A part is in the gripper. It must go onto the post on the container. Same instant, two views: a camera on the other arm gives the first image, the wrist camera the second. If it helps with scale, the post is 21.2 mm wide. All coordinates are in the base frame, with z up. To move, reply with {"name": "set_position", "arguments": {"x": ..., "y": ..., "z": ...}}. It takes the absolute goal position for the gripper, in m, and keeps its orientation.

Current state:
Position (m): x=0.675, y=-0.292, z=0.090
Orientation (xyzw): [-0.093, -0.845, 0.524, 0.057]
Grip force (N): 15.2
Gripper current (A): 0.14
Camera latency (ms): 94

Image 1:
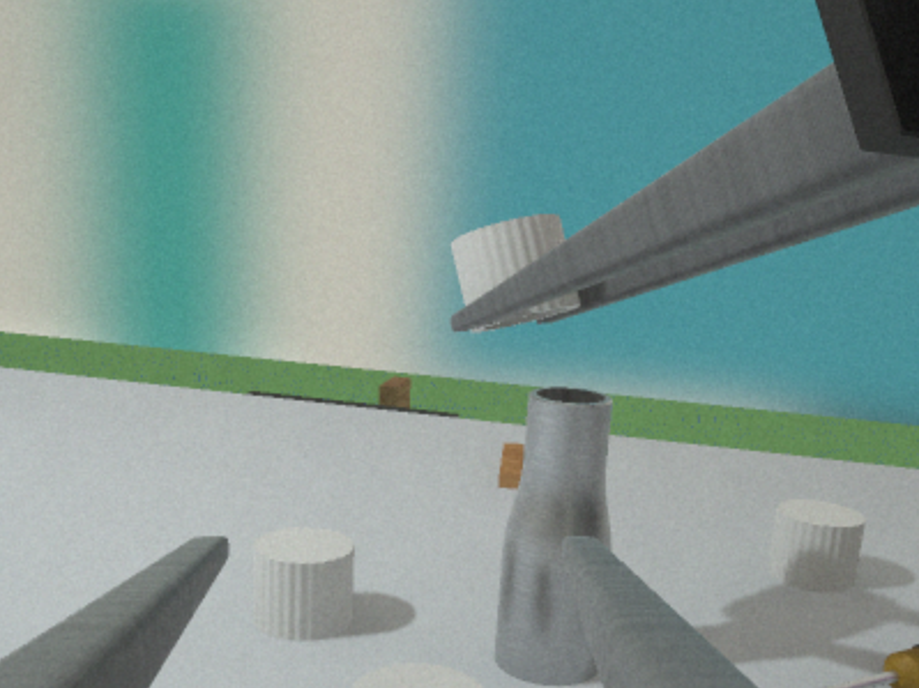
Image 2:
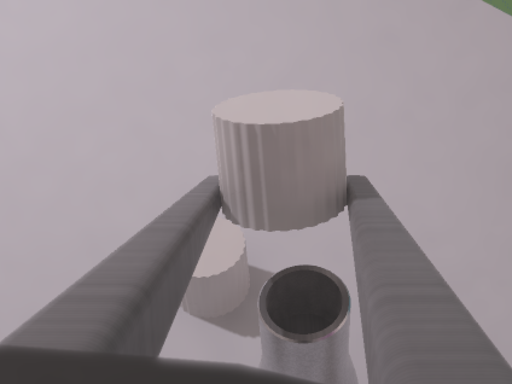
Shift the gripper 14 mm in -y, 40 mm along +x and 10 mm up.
{"name": "set_position", "arguments": {"x": 0.715, "y": -0.306, "z": 0.100}}
